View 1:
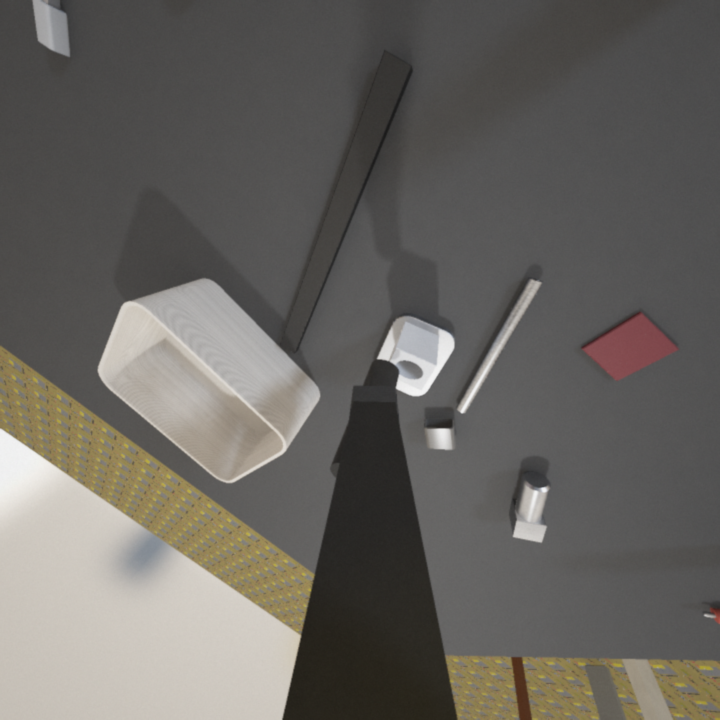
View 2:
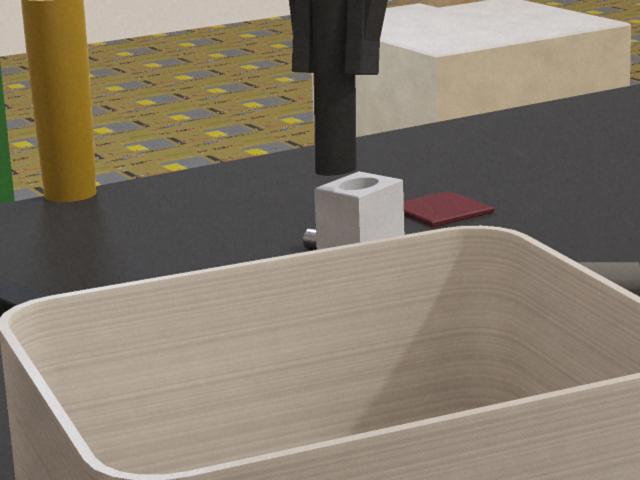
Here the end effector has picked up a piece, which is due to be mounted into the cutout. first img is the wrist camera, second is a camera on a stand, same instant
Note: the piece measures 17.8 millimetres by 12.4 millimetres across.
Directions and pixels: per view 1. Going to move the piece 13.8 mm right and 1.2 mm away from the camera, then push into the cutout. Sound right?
No. Tilt the piece's rear end 2 deg left, pivoting on its tip. Then make that move, and push it straight in.
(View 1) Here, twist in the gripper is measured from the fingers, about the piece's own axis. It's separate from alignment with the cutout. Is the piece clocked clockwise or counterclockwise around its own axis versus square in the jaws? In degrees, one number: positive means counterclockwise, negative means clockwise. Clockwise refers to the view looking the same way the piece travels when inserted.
-21
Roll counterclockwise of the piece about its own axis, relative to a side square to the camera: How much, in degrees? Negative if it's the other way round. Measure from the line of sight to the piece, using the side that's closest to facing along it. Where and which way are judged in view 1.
-8
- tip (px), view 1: [385, 369]
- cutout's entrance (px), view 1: [409, 370]
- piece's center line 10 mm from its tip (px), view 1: [382, 378]
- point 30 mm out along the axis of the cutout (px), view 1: [402, 399]
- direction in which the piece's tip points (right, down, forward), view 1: [0.26, -0.50, 0.83]
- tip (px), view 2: [335, 170]
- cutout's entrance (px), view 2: [358, 183]
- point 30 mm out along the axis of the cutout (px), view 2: [356, 104]
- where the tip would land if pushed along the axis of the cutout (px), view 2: [336, 193]
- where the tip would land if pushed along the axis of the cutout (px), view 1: [387, 361]
